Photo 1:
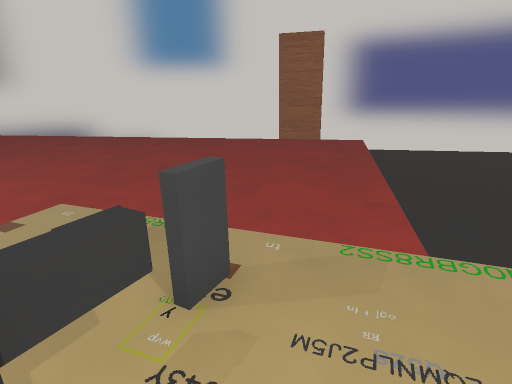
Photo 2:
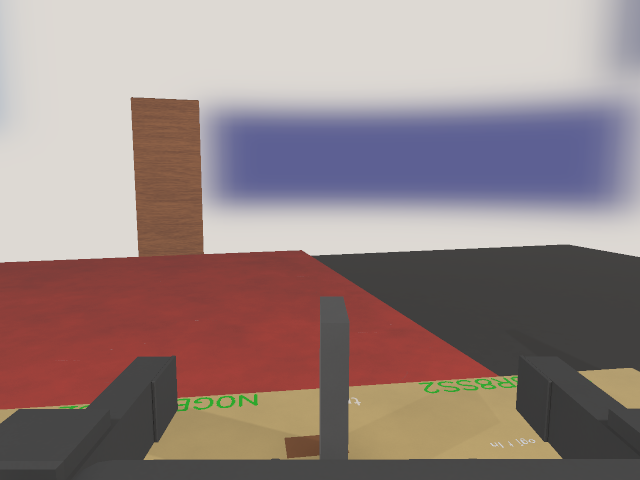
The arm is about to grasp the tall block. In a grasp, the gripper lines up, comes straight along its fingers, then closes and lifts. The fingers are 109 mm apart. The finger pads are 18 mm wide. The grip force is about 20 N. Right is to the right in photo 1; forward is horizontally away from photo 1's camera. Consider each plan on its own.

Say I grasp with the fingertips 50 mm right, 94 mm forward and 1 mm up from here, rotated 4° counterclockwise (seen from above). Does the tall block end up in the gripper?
Yes.

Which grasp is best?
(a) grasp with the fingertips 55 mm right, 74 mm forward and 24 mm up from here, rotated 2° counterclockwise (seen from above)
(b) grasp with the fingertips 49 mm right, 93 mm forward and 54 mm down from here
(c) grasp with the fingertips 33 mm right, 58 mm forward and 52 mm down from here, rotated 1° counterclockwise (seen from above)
(b)

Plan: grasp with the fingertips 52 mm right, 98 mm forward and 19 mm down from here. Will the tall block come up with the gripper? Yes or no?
Yes

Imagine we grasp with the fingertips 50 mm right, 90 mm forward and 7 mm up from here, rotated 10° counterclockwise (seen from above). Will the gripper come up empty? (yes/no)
yes
